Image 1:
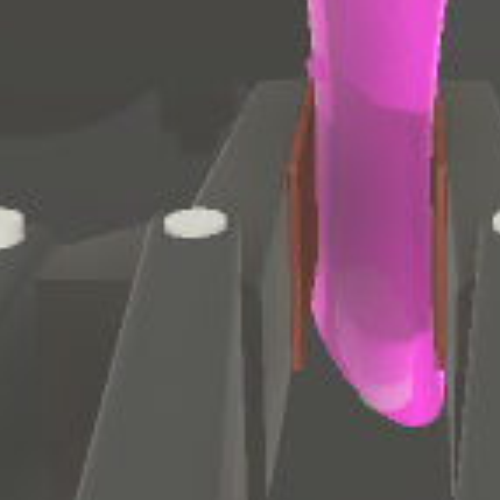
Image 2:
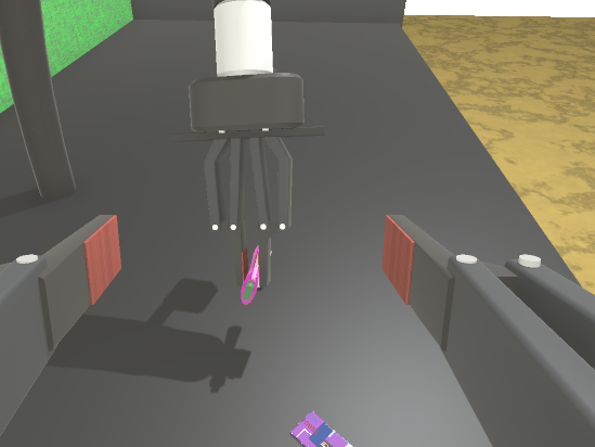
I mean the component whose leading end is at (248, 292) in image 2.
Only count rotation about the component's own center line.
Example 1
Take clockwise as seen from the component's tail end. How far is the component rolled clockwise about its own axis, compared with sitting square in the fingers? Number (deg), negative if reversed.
-19

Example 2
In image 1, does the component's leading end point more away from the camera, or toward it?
Away
